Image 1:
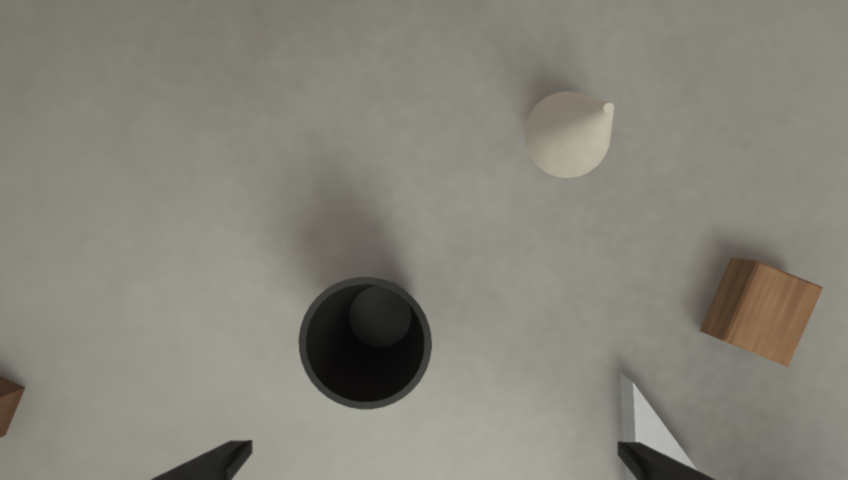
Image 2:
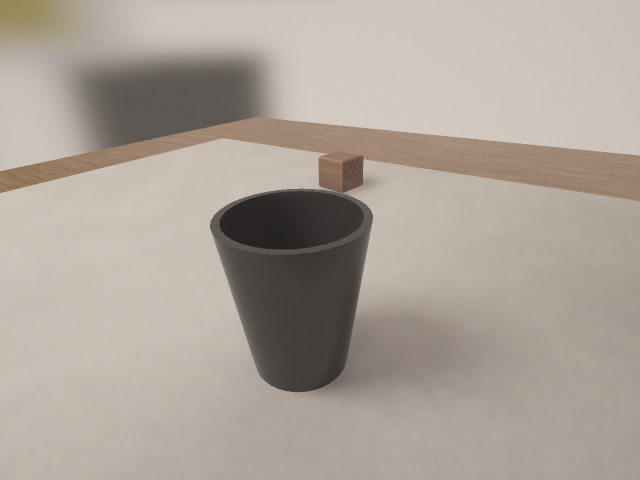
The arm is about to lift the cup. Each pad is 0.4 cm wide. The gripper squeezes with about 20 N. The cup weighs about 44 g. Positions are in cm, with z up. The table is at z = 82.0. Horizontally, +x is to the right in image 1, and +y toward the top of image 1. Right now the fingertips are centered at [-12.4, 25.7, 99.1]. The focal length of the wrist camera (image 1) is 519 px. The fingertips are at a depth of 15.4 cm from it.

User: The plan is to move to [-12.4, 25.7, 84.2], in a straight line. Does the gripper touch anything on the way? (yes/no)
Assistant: yes

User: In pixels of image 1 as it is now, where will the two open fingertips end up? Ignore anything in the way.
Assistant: [341, 335] and [526, 336]

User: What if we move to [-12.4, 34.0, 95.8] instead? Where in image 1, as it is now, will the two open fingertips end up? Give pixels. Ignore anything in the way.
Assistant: [282, 178] and [587, 177]

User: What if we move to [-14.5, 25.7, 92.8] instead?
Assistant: [253, 380] and [511, 381]

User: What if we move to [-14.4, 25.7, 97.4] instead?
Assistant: [210, 423] and [536, 424]

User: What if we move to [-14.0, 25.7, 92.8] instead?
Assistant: [266, 381] and [525, 382]

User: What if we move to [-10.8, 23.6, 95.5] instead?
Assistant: [329, 460] and [624, 461]

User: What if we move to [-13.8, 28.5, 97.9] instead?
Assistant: [220, 344] and [560, 344]

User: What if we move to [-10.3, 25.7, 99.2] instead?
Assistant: [320, 448] and [689, 450]
